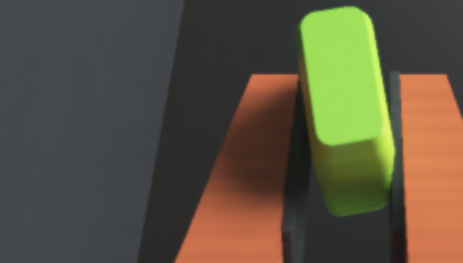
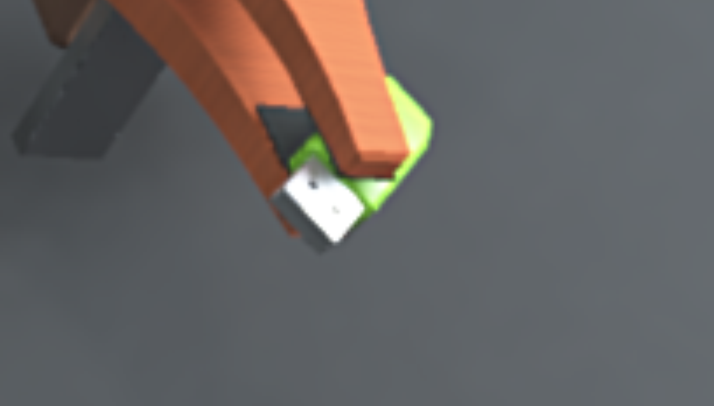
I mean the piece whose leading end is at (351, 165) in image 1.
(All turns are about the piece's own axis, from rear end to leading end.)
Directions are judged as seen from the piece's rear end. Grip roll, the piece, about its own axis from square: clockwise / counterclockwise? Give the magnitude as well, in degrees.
10° counterclockwise
